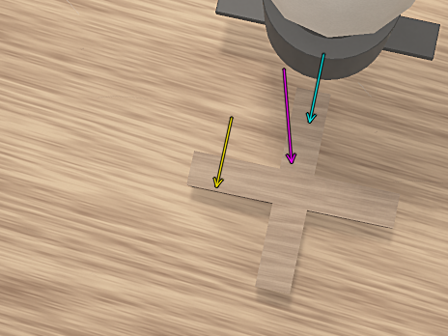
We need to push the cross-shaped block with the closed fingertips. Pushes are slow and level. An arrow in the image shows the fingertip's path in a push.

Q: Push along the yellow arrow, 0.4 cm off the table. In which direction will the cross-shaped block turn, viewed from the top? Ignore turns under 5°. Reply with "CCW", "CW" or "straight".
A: CCW
